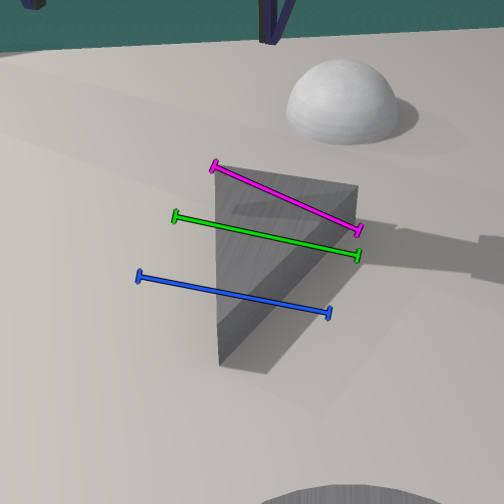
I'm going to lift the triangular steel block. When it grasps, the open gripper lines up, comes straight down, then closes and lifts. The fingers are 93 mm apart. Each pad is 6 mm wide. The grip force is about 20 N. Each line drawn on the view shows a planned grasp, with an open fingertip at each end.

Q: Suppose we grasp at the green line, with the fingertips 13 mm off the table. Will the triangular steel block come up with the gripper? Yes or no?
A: Yes
